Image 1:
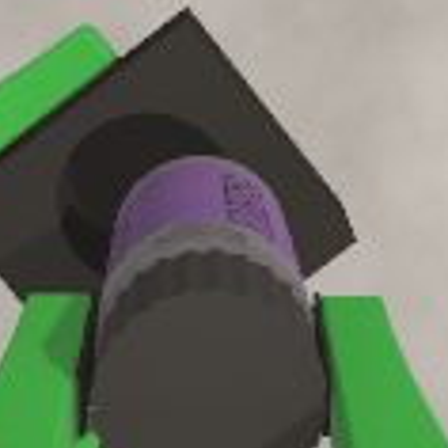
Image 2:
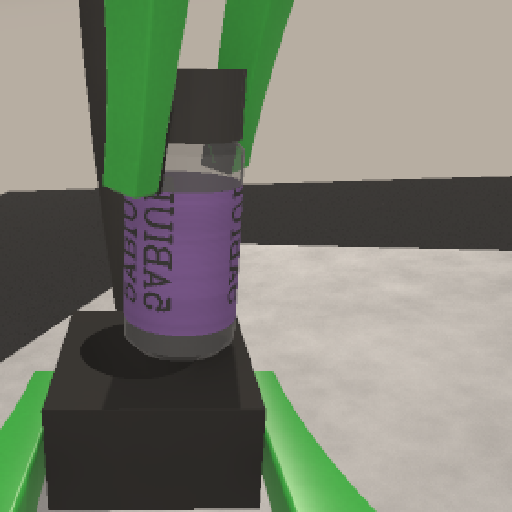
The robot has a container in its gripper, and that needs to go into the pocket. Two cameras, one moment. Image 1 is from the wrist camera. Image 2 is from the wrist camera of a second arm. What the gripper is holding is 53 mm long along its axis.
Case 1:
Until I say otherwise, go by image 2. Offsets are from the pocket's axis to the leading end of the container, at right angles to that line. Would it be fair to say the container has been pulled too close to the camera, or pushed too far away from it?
pushed
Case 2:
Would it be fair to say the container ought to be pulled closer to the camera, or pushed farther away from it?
pulled
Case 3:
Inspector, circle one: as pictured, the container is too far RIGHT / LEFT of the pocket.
Right
